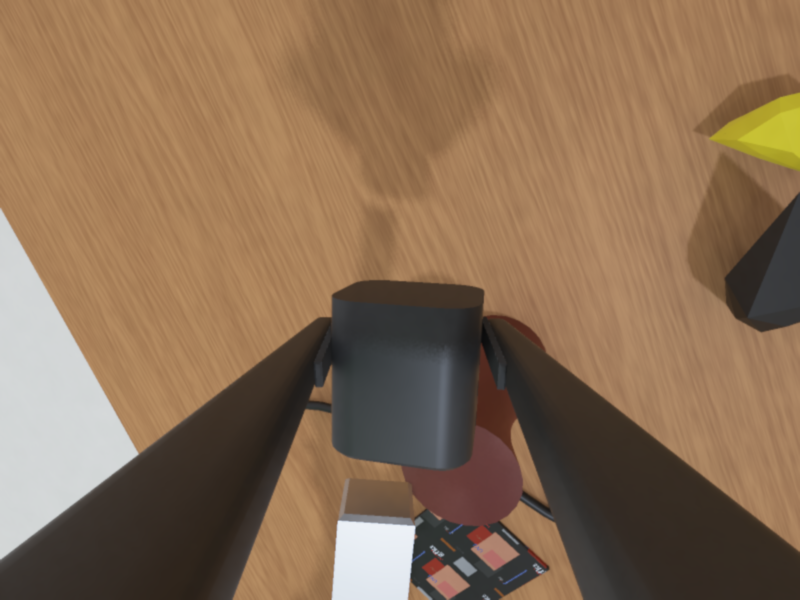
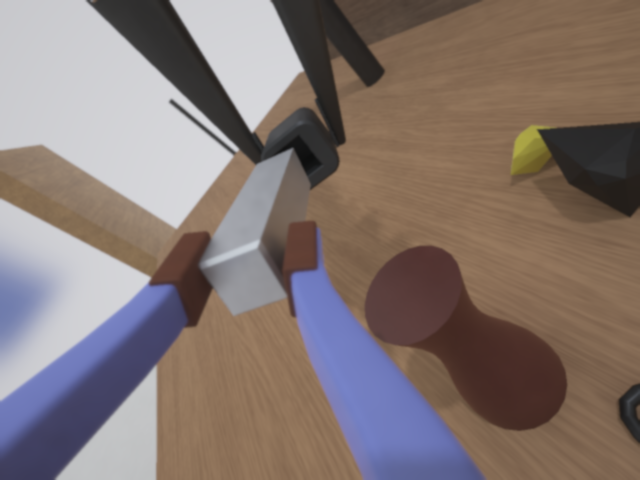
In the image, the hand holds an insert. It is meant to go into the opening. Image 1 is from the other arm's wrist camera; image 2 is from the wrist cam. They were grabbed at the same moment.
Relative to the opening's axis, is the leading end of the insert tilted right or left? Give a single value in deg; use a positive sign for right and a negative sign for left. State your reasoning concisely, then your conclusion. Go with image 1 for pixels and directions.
Leading end at [378, 496]
20 mm back along its center line: [371, 566]
If it were straight, that would be at [376, 564]
The difference has a component of 4.6 px left
At about 3.8 px/mm, that's 4.6 / 3.8 = 1.2 mm
Its tail end leans asin(1.2 / 20) = 3° that way, so its leading end points right
Answer: +3
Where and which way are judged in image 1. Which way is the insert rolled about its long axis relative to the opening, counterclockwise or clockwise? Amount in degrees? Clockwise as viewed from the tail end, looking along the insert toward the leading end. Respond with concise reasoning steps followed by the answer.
Across its leading end, its midline runs from [346, 494] to [408, 499]
Matched to the opening, that would run from [348, 490] to [408, 503]
So it's rolled about 13° clockwise
Answer: 13° clockwise
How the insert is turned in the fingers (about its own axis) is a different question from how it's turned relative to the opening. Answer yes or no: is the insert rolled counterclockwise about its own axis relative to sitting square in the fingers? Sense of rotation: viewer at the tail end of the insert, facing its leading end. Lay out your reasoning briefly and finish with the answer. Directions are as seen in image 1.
Across its leading end, its midline runs from [346, 494] to [408, 499]
Square in the fingers, that would run from [347, 500] to [407, 493]
So it's rolled about 18° counterclockwise
Answer: Yes
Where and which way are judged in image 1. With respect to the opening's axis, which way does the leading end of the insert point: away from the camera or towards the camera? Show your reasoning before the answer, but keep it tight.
Leading end at [378, 496]
20 mm back along its center line: [371, 566]
If it were straight, that would be at [376, 564]
The difference has a component of 2.3 px towards the camera
At about 2.86 px/mm, that's 2.3 / 2.86 = 0.8 mm
Its tail end leans asin(0.8 / 20) = 2° that way, so its leading end points away from the camera
Answer: Away
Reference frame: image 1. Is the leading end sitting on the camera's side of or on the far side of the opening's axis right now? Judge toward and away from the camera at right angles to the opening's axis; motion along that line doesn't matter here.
Camera's side
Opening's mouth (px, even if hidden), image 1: [398, 436]
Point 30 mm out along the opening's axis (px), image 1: [395, 540]
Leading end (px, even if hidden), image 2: [284, 173]
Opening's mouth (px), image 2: [296, 162]
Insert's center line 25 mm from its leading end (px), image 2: [277, 194]
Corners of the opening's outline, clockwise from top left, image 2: [269, 159], [299, 135], [322, 165], [293, 186]
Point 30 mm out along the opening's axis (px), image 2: [295, 184]
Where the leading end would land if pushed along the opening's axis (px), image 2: [285, 162]
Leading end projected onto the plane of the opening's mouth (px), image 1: [379, 439]
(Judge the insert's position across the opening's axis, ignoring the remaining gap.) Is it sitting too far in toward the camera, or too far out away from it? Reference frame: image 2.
Too far out away from it
